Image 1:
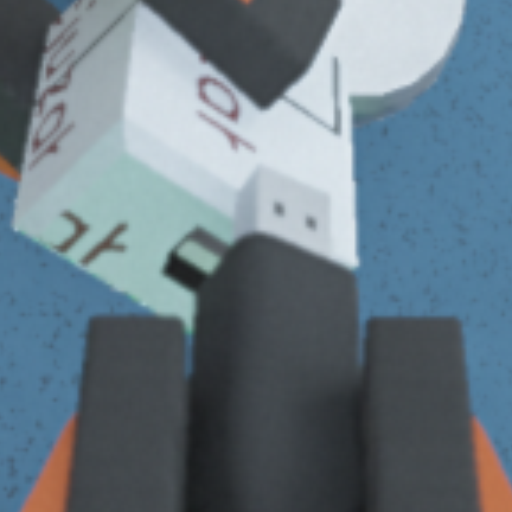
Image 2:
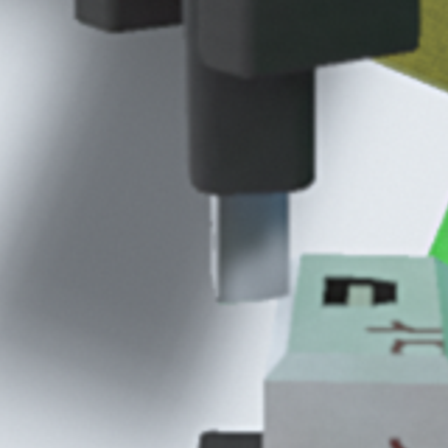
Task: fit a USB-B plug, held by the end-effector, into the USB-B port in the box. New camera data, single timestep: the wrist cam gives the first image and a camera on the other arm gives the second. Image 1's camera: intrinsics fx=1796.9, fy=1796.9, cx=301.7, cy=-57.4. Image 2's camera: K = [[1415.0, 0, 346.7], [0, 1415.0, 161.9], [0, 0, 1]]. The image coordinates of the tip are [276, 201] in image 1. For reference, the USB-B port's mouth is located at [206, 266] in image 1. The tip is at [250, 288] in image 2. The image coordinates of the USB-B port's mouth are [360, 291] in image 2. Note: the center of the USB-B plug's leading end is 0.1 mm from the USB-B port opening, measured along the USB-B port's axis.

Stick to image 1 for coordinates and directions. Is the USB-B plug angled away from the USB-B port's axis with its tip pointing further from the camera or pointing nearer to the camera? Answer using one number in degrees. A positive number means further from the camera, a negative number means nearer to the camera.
0

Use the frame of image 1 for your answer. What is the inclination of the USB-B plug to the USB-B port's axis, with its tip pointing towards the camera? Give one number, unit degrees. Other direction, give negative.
0

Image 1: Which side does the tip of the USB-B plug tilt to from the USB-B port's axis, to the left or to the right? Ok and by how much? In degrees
0°

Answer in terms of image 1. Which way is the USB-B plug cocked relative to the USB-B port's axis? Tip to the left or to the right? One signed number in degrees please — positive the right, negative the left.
0

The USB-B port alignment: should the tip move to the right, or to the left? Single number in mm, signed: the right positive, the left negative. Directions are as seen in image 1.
-6.8

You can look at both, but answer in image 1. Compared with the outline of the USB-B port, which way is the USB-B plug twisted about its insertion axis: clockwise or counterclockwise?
It's twisted counterclockwise.

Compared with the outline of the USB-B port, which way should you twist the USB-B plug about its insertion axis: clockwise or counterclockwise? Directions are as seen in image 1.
Twist it clockwise.

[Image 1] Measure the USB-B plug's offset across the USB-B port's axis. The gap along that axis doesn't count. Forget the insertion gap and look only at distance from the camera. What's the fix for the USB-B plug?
Move it away from the camera.
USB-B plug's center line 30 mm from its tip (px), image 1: [274, 437]
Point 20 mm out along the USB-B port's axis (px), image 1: [197, 417]
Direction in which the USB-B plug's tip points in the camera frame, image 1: [-0.01, -0.54, 0.84]
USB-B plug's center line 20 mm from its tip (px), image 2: [249, 98]
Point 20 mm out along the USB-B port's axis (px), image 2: [363, 101]
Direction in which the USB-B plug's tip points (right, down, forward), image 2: [-0.01, 0.96, 0.29]
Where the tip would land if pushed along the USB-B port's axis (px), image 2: [250, 289]
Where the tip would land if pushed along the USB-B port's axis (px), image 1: [276, 200]

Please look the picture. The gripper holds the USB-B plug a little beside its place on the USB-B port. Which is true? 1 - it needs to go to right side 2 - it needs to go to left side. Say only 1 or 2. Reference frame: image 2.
1

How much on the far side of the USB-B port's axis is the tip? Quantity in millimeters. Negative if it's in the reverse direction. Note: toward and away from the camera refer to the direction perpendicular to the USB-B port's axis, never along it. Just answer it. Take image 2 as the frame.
+0.3
